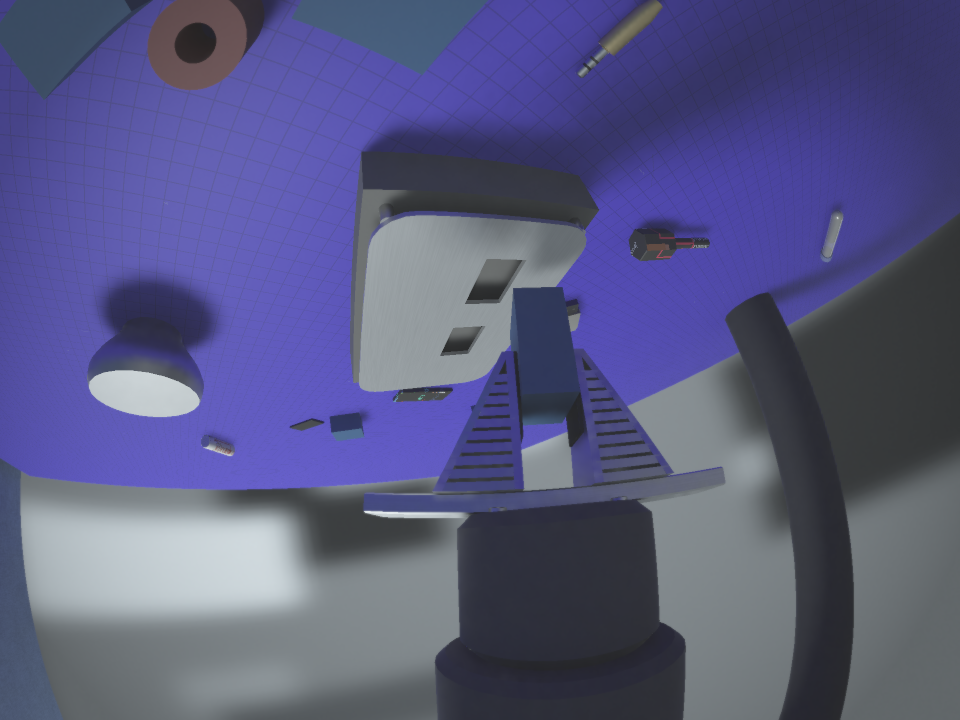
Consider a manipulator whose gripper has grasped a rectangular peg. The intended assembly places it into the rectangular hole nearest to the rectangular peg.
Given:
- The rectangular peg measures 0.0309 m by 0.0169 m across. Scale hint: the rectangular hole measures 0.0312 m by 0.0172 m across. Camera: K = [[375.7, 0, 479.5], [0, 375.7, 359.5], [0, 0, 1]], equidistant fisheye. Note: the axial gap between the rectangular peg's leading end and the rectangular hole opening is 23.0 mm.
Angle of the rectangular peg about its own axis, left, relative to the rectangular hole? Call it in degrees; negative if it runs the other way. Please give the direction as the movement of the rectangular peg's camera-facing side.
19.3
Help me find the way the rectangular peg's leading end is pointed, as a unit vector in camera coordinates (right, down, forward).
[-0.03, -0.89, 0.45]
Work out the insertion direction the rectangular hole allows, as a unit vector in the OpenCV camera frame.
[-0.23, -0.90, 0.38]
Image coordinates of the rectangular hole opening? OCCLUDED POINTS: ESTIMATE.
(493, 283)
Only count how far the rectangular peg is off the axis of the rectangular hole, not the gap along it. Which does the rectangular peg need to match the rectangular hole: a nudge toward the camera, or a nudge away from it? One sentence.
It needs a nudge away from the camera.
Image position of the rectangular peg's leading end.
(534, 312)
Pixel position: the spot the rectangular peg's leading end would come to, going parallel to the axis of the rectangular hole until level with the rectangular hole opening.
(516, 264)
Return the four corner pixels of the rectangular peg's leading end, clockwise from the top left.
(513, 288), (562, 286), (551, 333), (509, 335)
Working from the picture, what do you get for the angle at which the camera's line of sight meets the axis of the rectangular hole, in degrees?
57.3°
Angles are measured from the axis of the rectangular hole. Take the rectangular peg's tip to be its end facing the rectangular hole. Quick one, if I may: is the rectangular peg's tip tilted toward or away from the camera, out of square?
Away
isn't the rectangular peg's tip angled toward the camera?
no
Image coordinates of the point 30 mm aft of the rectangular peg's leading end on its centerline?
(542, 387)
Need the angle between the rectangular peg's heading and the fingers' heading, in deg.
0.0°
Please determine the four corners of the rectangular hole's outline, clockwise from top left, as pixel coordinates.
(486, 258), (526, 260), (499, 303), (464, 304)
